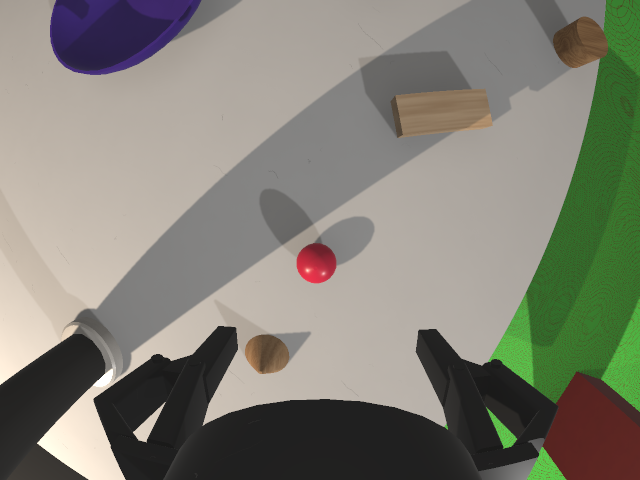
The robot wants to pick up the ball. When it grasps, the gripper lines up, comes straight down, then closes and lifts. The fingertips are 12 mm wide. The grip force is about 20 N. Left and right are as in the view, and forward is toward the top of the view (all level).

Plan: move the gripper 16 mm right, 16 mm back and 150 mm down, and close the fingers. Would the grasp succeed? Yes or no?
No

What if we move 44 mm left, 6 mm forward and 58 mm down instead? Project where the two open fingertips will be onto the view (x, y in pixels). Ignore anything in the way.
(195, 285) and (323, 289)

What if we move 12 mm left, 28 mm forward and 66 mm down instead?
(243, 249) and (374, 251)

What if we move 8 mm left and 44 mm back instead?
(231, 410) and (391, 415)
